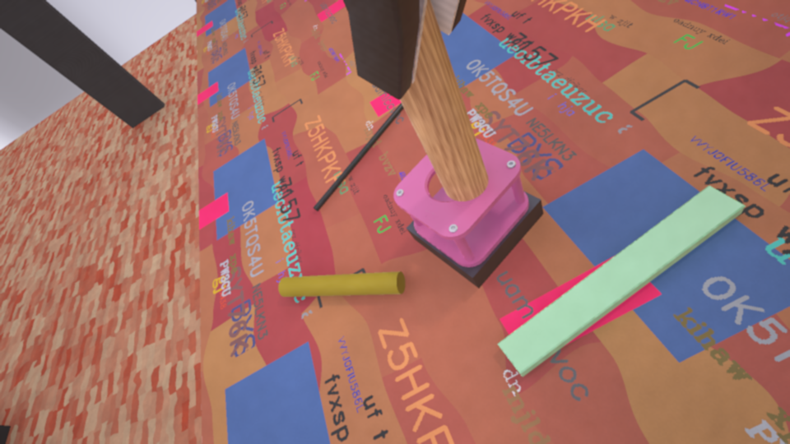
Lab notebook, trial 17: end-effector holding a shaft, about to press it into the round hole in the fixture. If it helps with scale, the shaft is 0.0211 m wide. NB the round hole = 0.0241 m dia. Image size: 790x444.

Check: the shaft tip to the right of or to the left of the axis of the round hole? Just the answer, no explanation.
right
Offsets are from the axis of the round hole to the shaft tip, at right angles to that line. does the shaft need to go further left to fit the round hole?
yes
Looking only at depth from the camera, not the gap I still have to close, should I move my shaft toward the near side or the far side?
Toward the far side.
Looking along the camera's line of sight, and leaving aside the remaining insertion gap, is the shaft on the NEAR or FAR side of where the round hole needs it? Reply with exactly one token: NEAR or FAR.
NEAR
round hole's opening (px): (449, 179)
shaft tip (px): (466, 182)
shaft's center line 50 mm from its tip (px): (433, 103)
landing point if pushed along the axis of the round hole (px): (466, 183)
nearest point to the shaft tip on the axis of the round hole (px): (449, 179)
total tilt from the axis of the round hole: 1°
